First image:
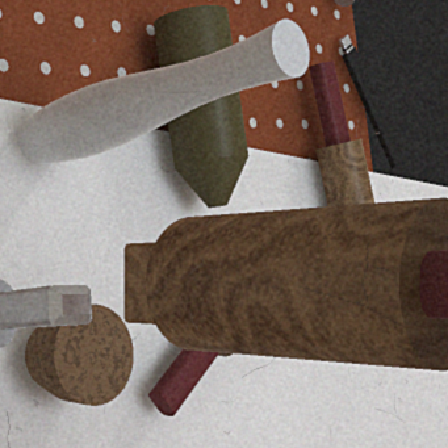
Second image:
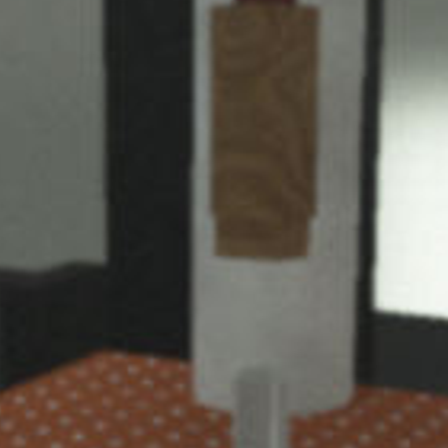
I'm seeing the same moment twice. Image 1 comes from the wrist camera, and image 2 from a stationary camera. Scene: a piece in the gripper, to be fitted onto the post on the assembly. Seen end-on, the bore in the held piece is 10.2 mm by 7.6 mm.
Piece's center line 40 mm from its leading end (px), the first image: (382, 284)
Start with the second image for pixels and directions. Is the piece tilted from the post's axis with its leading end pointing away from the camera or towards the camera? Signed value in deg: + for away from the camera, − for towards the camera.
-5
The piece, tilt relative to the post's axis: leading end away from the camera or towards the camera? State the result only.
Towards
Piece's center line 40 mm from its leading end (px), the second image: (264, 50)
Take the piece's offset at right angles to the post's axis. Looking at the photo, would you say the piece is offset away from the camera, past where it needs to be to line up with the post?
No
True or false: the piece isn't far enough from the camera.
True
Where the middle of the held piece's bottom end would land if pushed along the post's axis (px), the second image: (260, 370)
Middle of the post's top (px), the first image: (76, 304)
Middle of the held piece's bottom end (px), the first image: (156, 283)
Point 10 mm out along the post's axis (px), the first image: (110, 301)
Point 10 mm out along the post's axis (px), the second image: (262, 319)
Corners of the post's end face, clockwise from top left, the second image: (242, 367), (253, 363), (282, 368), (271, 372)
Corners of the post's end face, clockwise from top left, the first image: (60, 292), (90, 292), (91, 315), (61, 316)
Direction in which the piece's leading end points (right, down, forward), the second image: [-0.01, 0.99, 0.15]
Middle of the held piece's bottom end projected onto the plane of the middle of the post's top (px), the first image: (71, 292)
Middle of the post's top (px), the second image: (262, 367)
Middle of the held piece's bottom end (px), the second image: (262, 257)
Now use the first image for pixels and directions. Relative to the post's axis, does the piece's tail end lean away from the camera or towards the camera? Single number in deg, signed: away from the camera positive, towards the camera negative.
2
